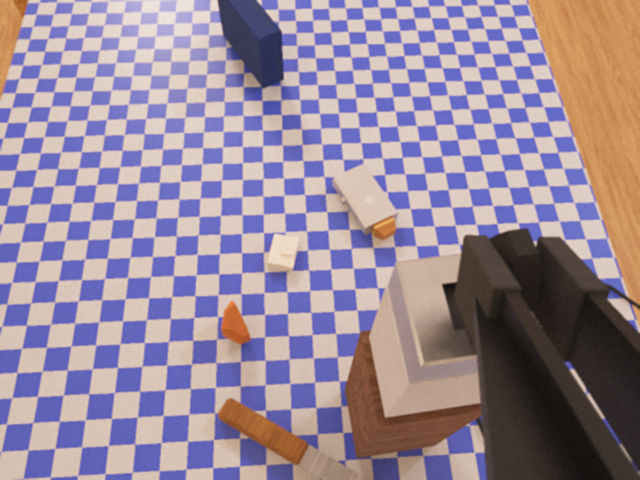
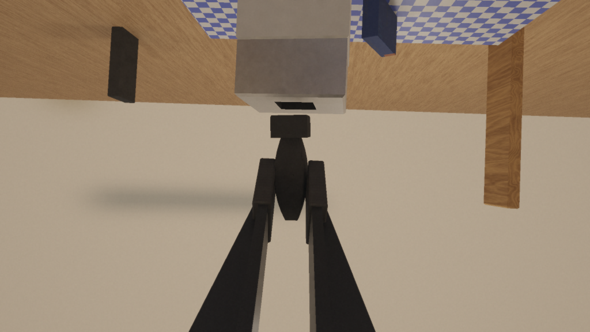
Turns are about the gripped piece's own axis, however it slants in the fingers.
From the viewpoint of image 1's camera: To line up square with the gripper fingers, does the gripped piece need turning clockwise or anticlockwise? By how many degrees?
Clockwise, 8°
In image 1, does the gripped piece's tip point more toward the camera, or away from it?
Away
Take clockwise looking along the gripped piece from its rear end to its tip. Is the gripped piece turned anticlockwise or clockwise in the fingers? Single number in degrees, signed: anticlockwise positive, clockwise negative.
8
